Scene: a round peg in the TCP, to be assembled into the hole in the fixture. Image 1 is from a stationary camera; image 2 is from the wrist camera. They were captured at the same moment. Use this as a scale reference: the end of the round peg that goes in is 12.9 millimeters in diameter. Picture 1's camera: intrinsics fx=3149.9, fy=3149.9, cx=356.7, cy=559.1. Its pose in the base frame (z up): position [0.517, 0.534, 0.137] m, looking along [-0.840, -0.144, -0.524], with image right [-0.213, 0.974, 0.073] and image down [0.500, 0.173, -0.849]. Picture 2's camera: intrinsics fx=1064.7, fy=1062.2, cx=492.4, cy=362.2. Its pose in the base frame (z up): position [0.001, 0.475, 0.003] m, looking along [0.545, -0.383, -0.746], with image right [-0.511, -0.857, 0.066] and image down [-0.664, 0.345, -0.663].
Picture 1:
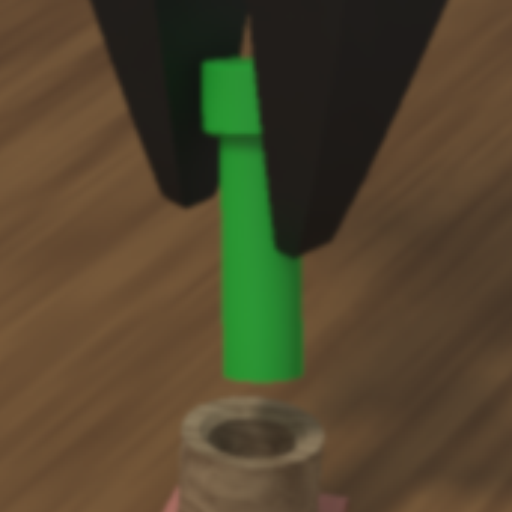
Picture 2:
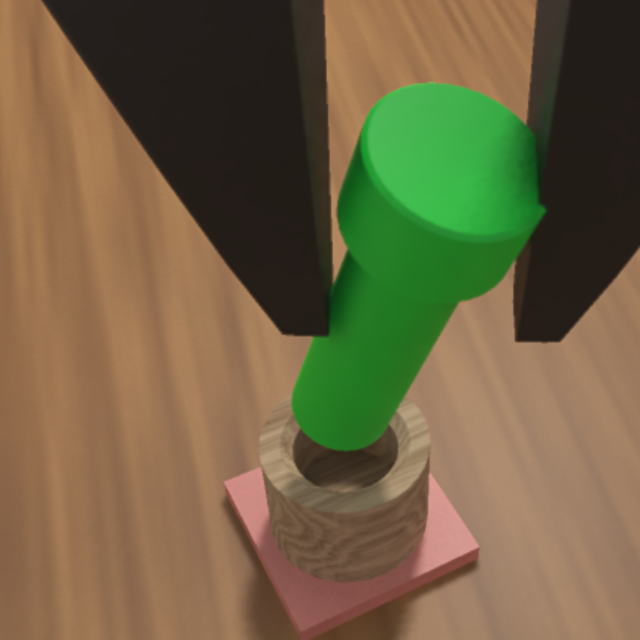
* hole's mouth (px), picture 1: (252, 431)
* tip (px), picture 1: (263, 374)
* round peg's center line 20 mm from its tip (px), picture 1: (261, 250)
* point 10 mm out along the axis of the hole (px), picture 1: (256, 377)
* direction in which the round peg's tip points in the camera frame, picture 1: [0.00, 0.97, 0.23]
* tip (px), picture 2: (341, 404)
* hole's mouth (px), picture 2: (345, 441)
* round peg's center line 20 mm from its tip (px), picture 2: (379, 325)
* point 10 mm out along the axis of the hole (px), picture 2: (342, 394)
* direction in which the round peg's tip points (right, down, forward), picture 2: [-0.33, 0.48, 0.81]
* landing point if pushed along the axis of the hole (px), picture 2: (344, 450)
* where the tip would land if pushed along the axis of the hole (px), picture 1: (259, 428)
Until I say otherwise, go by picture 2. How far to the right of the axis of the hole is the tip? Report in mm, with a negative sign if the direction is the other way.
-0.2
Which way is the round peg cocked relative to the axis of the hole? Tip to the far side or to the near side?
far side
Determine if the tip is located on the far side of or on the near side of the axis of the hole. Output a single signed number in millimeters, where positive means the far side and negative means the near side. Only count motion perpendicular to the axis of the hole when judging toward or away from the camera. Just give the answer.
-1.6
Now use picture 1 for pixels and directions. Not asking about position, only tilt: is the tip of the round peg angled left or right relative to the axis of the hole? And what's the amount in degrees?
4° right
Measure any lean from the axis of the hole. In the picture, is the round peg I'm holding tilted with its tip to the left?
No
